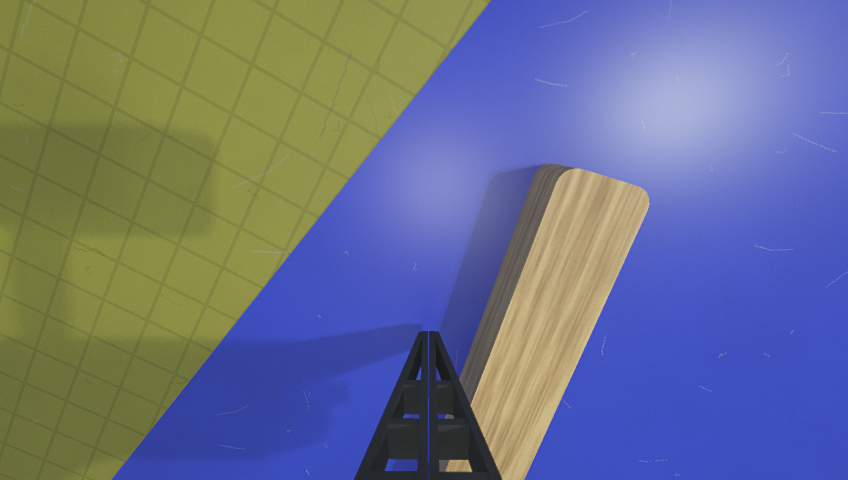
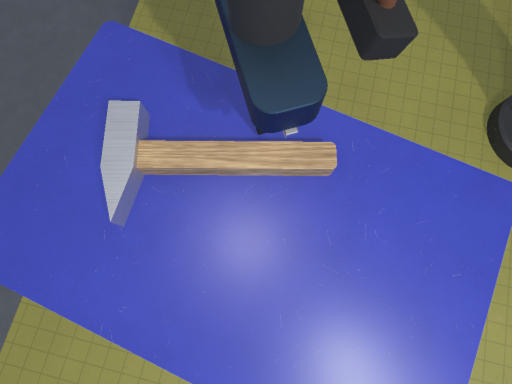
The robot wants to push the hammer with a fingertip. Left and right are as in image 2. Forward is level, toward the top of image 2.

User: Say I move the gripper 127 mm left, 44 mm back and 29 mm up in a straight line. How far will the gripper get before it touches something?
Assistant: About 36 mm
